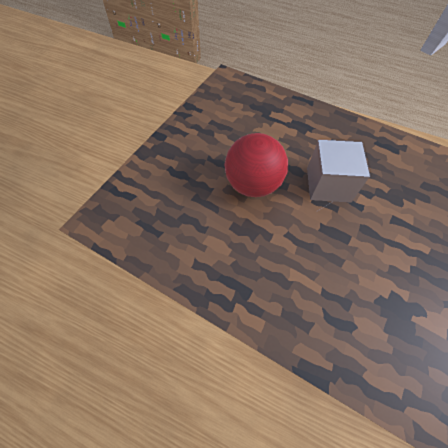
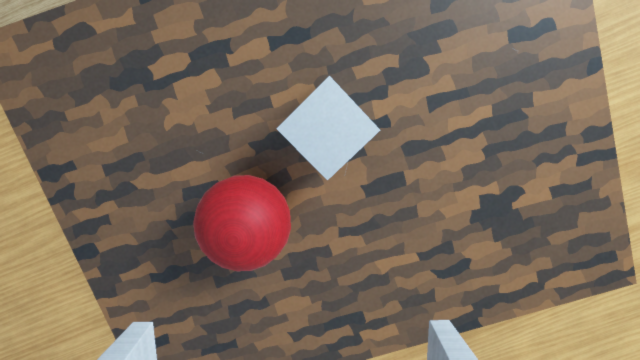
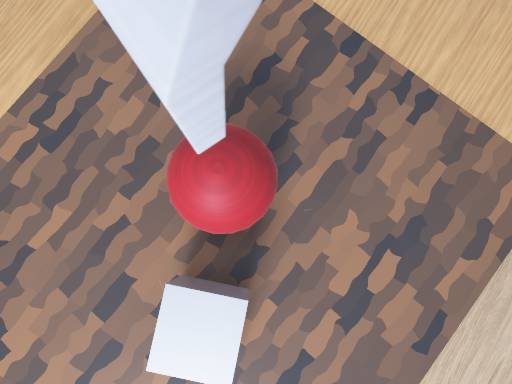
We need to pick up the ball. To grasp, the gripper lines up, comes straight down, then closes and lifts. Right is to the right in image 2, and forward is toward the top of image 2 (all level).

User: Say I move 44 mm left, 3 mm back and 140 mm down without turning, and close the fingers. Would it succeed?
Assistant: Yes

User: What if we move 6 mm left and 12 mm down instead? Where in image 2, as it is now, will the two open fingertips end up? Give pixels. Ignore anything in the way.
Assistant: (152, 320) and (397, 318)
